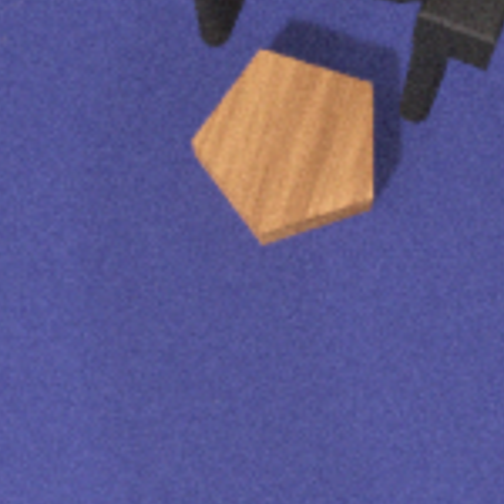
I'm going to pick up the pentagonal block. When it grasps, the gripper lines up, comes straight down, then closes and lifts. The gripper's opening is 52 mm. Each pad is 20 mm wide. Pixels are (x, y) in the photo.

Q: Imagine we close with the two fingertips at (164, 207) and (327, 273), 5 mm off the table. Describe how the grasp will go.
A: A finger catches its edge, and pushes it aside.
